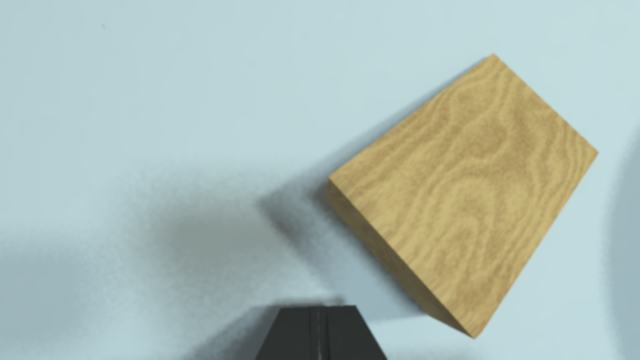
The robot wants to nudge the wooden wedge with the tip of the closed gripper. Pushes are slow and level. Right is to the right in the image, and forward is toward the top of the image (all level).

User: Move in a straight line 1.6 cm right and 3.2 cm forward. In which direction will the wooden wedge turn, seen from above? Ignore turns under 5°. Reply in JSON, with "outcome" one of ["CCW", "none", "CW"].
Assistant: {"outcome": "CW"}
